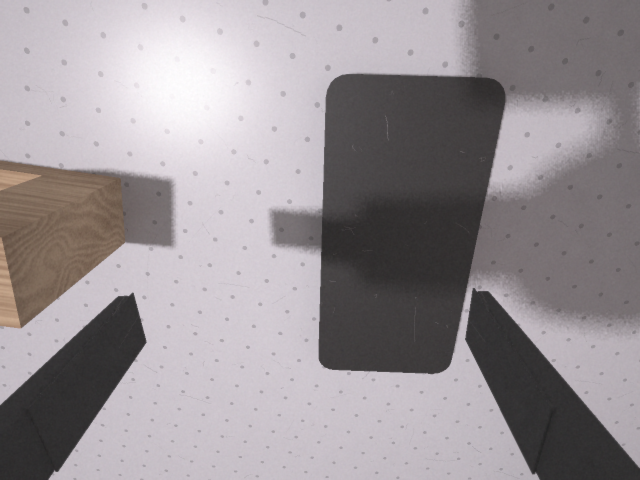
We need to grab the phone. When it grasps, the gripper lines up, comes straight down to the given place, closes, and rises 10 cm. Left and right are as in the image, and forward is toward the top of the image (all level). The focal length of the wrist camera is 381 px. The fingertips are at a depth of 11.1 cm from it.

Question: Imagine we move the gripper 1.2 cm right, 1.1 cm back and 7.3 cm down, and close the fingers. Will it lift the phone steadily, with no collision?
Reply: No

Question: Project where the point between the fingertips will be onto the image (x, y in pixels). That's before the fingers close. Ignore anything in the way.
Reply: (339, 246)

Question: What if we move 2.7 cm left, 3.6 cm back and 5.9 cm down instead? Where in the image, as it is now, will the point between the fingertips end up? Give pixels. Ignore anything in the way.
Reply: (255, 306)

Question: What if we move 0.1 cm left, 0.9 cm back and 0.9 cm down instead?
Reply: (300, 324)
